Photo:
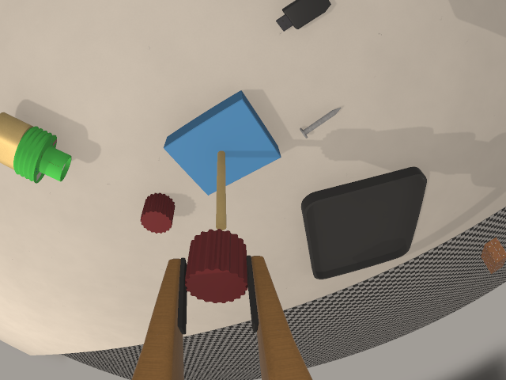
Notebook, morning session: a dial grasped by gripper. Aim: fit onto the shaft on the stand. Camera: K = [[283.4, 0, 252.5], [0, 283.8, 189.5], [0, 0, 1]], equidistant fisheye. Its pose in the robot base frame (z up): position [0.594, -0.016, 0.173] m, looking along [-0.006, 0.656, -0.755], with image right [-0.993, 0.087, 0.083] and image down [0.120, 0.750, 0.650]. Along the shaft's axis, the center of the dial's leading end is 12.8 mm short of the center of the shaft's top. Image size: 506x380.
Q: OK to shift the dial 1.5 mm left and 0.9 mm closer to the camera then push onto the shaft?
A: No. That move goes the wrong way. Tilt the dial's back end 3 degrees right and 4 degrees farther from the camera, pivoting on its leading end. Move the dial 1.5 mm right and 0.9 mm closer to the camera. Then push it straight on.
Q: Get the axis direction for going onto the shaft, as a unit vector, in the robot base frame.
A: [0.00, 0.00, -1.00]
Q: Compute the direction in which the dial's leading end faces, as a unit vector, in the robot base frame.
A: [-0.04, 0.07, -1.00]
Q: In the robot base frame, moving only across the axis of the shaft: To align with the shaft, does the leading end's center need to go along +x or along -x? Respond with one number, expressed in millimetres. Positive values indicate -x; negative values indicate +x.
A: 1.6
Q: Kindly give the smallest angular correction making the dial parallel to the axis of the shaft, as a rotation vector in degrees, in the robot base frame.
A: [-4, -2, 0]
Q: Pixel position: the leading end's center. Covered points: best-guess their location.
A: (218, 248)
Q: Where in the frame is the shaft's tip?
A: (221, 226)
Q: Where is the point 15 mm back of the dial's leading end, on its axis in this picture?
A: (216, 275)
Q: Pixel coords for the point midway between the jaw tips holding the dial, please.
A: (216, 262)
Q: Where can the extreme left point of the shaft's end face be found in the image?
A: (215, 226)
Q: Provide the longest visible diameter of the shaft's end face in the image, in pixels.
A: 11
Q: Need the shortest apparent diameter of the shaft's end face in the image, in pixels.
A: 7
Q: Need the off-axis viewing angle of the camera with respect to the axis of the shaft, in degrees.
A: 48
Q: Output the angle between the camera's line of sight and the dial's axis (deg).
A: 49
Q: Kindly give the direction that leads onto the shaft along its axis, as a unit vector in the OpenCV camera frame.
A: [-0.08, -0.65, 0.76]
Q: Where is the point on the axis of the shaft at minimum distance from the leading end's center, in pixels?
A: (221, 247)
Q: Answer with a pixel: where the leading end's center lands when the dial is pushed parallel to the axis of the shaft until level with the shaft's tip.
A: (218, 228)
